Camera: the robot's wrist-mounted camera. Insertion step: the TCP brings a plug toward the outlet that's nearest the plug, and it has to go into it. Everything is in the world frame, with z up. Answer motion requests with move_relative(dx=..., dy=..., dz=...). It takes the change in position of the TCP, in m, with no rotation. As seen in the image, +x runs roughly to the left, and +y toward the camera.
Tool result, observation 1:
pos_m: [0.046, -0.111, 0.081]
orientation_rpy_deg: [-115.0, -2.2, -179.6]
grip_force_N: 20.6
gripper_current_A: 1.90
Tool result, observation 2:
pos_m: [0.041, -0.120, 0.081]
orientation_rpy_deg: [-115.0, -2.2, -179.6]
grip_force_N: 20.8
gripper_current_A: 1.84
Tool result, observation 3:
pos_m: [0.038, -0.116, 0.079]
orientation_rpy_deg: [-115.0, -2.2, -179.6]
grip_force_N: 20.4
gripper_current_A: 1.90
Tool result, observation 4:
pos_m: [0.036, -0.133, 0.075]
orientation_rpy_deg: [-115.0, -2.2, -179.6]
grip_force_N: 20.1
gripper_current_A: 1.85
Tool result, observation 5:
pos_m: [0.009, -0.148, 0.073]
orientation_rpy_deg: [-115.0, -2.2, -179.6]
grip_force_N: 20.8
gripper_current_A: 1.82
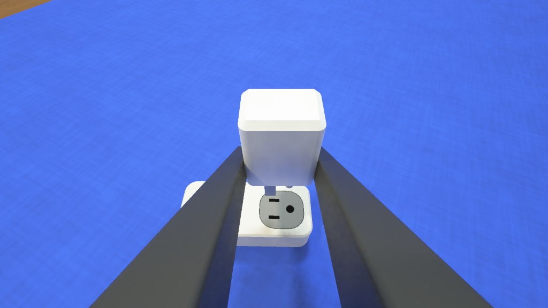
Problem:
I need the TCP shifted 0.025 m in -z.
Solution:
move_relative(dx=0.000, dy=0.000, dz=-0.025)

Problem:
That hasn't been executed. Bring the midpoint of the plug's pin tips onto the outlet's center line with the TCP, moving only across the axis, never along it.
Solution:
move_relative(dx=-0.003, dy=0.000, dz=0.000)
